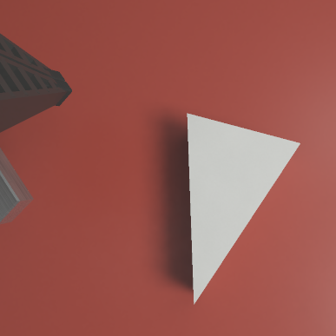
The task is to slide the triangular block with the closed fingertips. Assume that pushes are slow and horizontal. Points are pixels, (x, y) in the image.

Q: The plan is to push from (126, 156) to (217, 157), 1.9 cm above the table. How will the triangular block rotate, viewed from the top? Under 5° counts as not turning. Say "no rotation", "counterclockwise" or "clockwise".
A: clockwise
